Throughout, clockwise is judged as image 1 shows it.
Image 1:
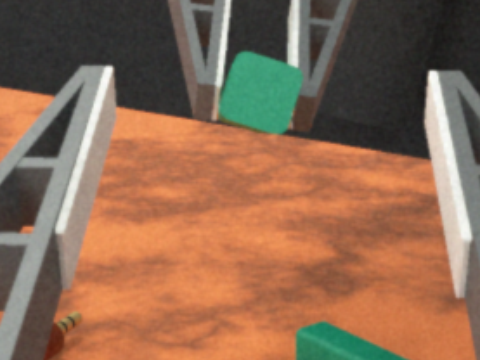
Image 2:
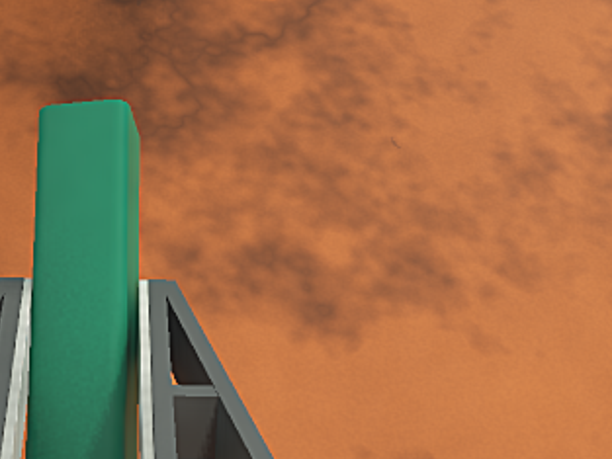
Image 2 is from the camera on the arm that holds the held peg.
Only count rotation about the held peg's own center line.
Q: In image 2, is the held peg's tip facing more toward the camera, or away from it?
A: Away

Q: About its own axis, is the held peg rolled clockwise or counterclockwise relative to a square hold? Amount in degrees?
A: Clockwise, 11°
